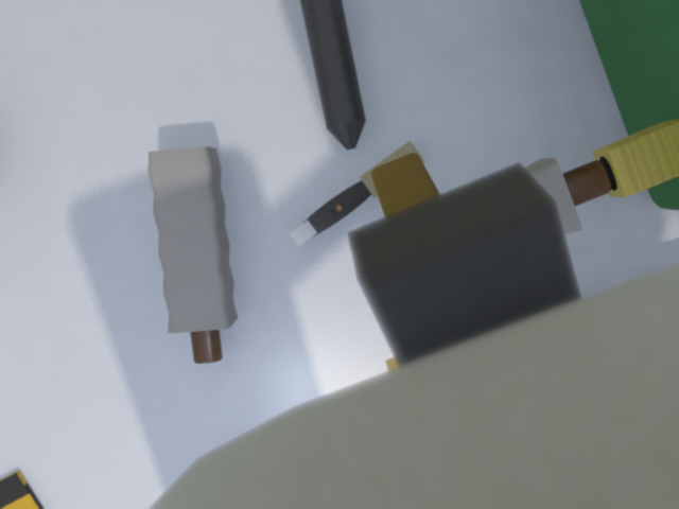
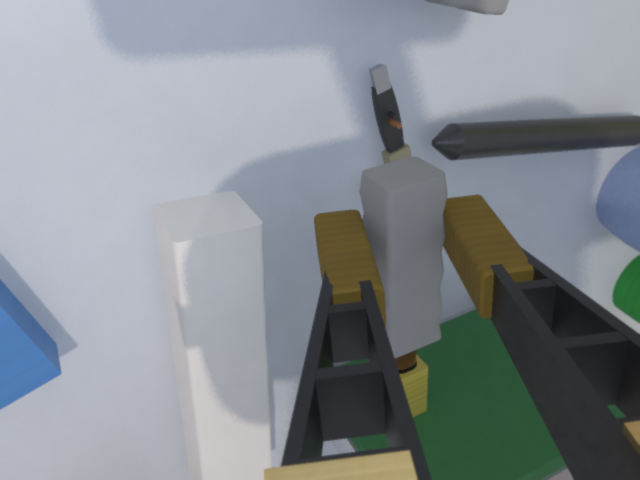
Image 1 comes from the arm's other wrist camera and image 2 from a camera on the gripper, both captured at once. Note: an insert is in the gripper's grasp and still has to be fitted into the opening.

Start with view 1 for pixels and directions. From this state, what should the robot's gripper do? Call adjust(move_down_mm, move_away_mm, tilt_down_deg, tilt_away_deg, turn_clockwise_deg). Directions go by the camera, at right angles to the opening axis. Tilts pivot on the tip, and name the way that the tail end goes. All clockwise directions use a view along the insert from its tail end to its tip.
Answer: adjust(-0.1, 0.1, 0, 0, 0)
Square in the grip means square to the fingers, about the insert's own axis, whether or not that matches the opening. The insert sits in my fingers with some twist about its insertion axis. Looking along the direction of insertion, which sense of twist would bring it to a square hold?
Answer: Clockwise
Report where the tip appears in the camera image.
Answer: (603, 176)
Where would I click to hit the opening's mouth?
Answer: (608, 173)
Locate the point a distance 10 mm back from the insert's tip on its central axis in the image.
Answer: (556, 194)
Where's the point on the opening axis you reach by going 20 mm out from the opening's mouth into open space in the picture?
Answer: (516, 211)
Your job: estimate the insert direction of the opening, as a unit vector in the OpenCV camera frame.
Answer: [0.92, -0.38, -0.08]
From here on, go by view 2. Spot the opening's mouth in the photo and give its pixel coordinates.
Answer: (402, 364)
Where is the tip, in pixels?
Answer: (402, 361)
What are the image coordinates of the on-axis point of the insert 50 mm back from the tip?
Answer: (402, 186)
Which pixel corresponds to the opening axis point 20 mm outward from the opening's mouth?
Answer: (402, 303)
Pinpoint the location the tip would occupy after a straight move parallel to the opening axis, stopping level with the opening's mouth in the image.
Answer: (402, 365)
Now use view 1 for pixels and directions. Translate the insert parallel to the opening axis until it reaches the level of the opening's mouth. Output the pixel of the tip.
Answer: (608, 173)
